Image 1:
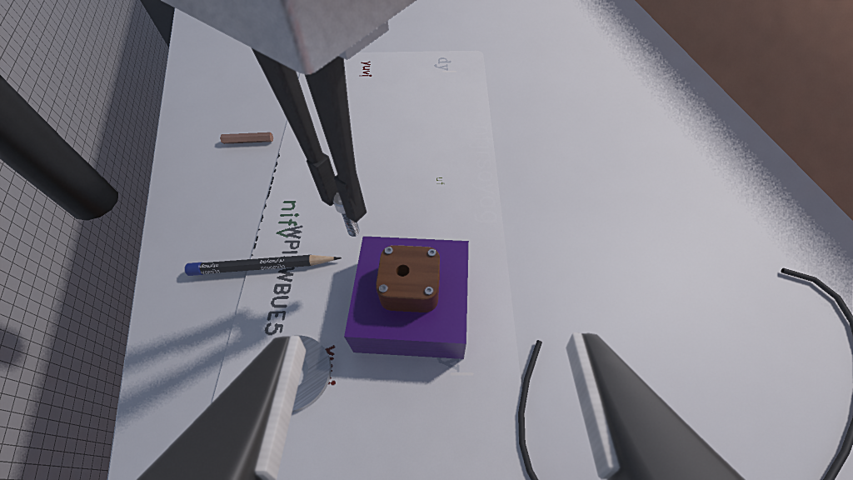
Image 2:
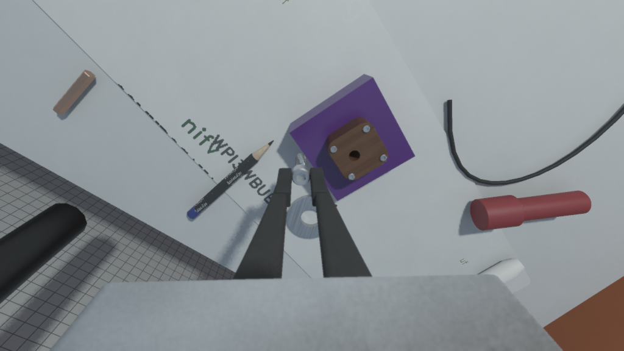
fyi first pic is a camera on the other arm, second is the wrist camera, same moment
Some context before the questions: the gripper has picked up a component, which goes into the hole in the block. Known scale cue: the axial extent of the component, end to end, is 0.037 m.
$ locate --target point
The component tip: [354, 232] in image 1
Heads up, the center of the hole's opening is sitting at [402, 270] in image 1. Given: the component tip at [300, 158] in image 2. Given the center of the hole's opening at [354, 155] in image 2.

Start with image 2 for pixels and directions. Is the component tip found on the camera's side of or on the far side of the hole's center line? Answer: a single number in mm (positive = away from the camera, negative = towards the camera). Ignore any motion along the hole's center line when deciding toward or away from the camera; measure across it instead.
-12.4
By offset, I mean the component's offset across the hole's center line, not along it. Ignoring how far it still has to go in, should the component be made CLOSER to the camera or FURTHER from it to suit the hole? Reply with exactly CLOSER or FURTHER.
FURTHER
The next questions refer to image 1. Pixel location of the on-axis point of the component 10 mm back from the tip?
[351, 223]
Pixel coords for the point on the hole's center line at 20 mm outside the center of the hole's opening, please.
[400, 254]
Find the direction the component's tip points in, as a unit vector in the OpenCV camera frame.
[0.01, 0.52, 0.85]
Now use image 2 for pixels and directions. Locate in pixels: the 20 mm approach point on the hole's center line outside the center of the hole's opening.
[359, 165]
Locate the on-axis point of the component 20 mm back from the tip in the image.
[300, 167]
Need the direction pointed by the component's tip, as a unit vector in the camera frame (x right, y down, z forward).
[-0.02, -0.41, 0.91]
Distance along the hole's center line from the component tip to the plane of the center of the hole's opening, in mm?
6.2 mm
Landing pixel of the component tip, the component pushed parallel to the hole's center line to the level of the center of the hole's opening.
[300, 155]
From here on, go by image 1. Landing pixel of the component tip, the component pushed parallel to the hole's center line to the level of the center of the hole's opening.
[355, 237]
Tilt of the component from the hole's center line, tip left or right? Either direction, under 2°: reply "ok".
ok
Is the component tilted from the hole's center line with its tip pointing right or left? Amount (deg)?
0.0°
